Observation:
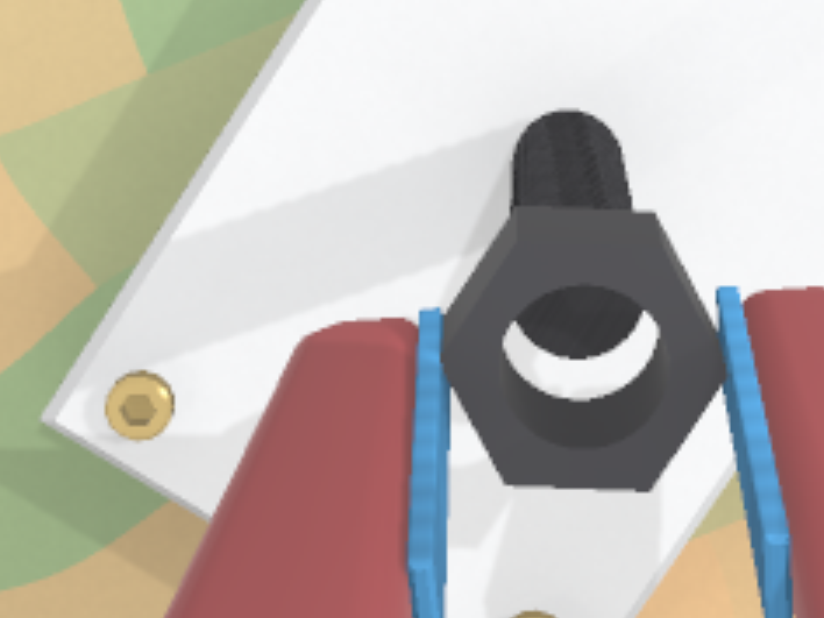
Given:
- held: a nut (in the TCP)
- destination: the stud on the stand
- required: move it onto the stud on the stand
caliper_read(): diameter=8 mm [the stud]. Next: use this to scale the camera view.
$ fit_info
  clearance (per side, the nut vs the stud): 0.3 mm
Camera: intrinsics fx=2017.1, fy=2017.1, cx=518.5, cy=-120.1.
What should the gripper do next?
It's lined up and straight, so slide it straight on.
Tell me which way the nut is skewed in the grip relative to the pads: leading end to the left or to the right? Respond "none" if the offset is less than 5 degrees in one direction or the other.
none
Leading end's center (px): [579, 322]
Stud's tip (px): [577, 294]
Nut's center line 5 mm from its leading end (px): [582, 355]
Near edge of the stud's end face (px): [572, 228]
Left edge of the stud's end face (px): [509, 299]
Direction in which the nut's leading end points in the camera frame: [0.00, -0.12, 0.99]
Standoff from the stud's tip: 4.3 mm
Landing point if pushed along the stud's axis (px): [577, 296]
